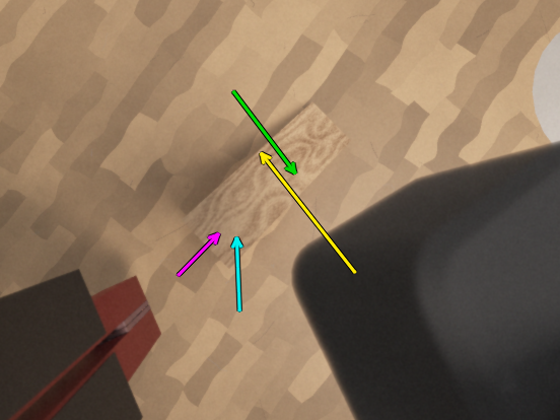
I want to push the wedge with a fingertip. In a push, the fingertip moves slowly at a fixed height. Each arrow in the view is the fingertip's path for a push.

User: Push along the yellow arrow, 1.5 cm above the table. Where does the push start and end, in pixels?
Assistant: From (354, 271) to (261, 153)

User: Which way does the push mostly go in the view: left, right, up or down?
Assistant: up

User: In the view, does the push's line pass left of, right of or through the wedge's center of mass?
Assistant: Right of it

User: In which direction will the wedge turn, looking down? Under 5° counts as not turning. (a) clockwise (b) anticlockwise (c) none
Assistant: b
